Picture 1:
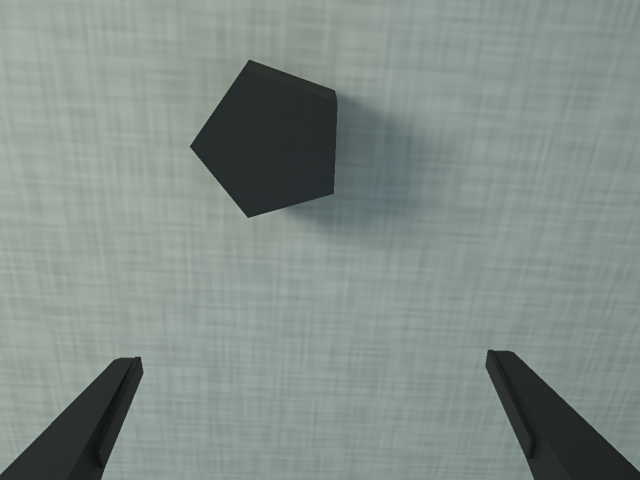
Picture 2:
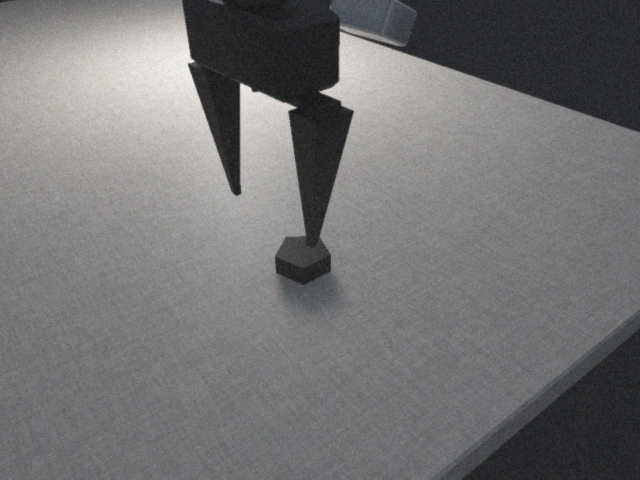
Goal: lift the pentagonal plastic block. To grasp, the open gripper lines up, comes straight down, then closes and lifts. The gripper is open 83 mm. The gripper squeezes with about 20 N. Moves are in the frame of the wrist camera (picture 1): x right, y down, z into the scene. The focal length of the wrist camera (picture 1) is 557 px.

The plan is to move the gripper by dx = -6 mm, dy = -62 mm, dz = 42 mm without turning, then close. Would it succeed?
Yes

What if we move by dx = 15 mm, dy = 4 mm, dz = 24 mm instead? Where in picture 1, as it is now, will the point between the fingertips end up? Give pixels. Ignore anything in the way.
(367, 356)

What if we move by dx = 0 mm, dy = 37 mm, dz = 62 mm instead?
(316, 428)

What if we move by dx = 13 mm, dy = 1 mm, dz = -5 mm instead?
(370, 367)
